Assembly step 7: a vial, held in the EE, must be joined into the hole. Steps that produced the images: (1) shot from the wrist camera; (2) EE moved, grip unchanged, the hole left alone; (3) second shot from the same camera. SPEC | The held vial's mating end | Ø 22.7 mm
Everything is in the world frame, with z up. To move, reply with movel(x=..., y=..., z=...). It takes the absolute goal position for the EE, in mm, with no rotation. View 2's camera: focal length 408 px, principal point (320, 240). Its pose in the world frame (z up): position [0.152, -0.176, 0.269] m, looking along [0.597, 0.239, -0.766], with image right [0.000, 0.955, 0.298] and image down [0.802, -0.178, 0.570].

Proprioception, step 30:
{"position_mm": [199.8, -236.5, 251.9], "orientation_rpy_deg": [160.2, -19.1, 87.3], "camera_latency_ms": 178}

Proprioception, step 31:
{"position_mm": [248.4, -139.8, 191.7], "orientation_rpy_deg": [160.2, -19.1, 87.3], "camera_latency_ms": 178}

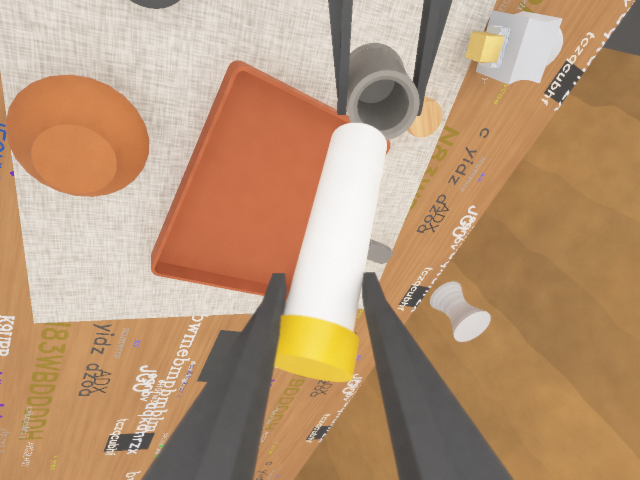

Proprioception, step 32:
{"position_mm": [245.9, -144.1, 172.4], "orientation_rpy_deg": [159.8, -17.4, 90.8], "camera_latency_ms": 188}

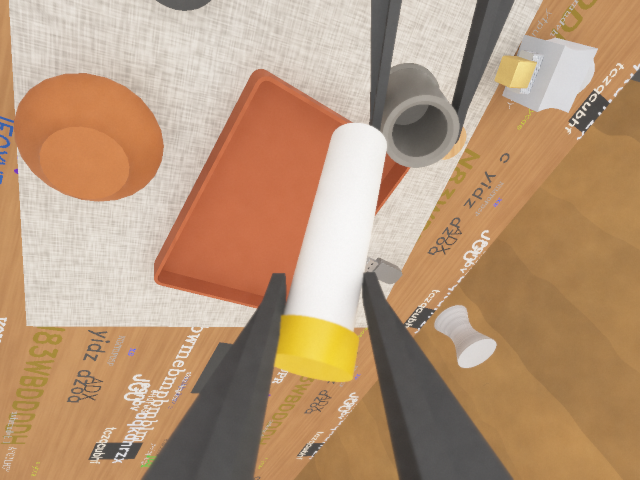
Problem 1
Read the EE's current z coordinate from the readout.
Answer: 172.4 mm

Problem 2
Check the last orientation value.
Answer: [159.8, -17.4, 90.8]

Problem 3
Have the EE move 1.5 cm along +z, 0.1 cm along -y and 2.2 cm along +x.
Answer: movel(x=267.9, y=-145.1, z=187.4)
